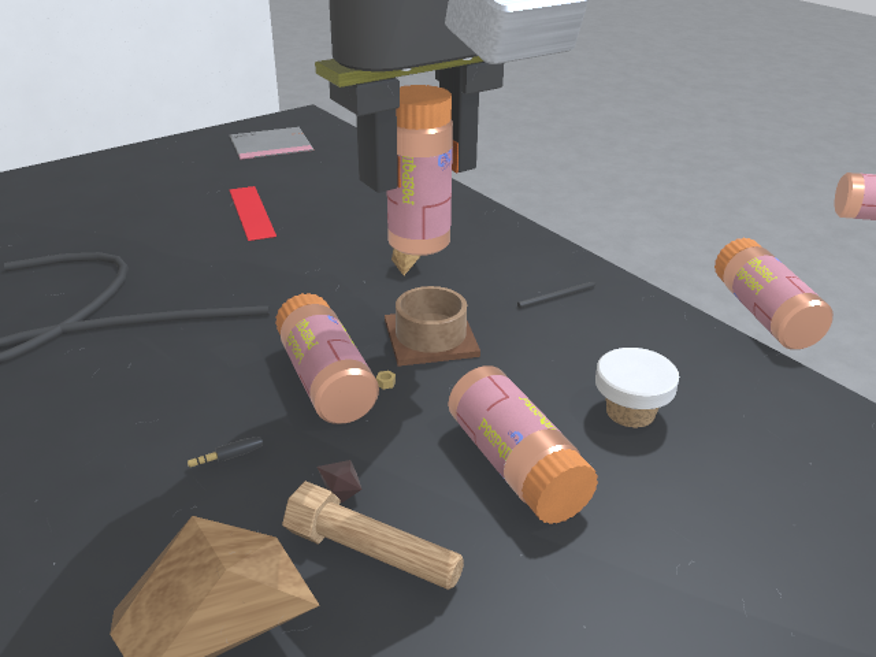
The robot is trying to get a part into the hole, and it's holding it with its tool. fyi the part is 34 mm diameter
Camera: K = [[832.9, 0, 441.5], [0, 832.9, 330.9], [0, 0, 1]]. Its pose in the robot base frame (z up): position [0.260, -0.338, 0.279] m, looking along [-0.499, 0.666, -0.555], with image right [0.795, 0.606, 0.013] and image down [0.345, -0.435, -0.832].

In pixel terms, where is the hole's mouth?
(431, 304)
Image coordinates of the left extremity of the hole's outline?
(400, 304)
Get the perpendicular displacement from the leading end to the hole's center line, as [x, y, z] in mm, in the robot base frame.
[3.5, 6.6, 0.0]
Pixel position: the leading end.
(419, 242)
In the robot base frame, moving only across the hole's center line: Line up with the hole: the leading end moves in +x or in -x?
+x
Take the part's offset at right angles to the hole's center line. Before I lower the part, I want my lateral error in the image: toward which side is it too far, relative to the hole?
The left.
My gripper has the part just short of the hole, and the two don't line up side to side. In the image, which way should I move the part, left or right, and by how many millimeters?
Right, 6.8 mm
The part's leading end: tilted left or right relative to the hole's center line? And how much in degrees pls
0.0°
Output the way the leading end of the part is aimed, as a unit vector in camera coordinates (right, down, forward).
[-0.01, 0.83, 0.55]
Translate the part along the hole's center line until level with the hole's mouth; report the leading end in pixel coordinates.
(419, 307)
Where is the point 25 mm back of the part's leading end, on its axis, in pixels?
(419, 200)
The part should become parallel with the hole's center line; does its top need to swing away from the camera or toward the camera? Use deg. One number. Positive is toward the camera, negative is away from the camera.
0.0
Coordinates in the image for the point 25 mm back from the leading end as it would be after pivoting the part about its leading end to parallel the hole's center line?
(419, 200)
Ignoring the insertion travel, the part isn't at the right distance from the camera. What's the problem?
It's too close to the camera.
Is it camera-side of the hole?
Yes.
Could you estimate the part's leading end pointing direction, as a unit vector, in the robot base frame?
[0.00, 0.00, -1.00]
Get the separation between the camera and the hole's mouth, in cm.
48.3 cm
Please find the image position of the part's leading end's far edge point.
(419, 230)
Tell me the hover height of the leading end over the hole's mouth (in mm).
41.8 mm
